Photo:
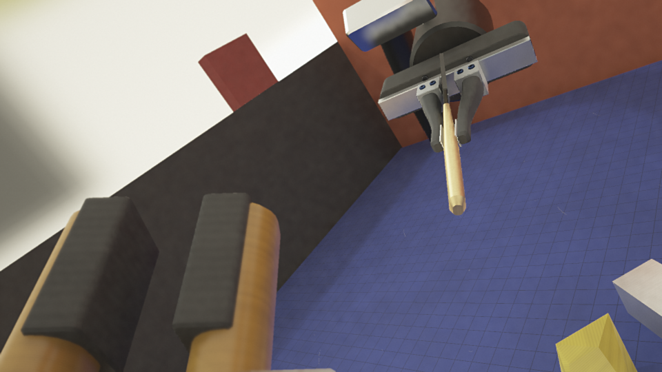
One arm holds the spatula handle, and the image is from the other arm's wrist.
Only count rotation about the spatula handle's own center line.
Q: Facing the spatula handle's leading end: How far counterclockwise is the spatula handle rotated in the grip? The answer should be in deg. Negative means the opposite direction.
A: -18.8

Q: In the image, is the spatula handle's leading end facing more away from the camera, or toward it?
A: Toward
